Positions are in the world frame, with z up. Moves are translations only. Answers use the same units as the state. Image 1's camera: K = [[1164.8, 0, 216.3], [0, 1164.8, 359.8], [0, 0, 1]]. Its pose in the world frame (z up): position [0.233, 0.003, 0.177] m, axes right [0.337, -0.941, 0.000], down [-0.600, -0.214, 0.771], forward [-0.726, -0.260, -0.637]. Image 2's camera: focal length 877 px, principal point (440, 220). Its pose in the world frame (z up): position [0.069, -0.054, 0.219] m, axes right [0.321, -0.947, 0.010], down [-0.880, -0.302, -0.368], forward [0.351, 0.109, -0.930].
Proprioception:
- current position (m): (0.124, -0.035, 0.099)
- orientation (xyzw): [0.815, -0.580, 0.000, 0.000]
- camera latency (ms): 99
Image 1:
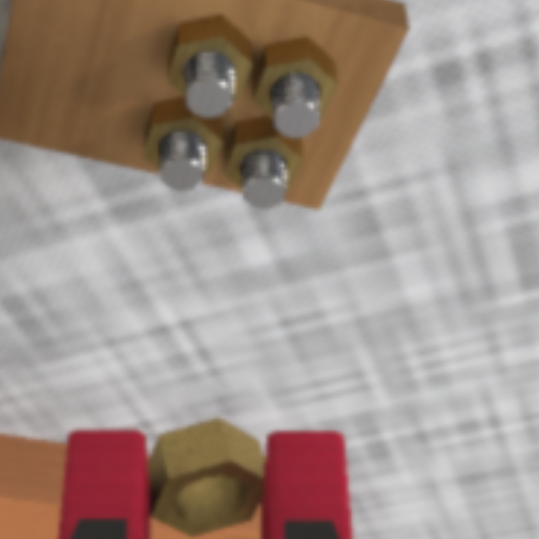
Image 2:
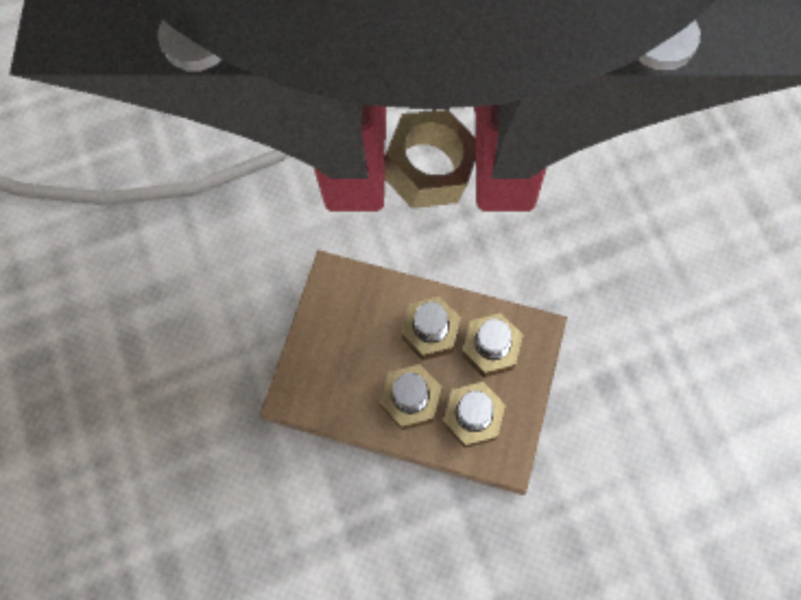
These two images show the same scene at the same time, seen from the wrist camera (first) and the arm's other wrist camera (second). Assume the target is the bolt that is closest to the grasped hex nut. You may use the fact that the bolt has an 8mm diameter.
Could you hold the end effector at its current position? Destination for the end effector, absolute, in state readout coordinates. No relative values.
(0.124, -0.035, 0.099)
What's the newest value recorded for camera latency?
99 ms
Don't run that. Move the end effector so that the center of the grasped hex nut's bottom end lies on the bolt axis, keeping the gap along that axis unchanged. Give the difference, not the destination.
(-0.003, -0.002, 0.000)
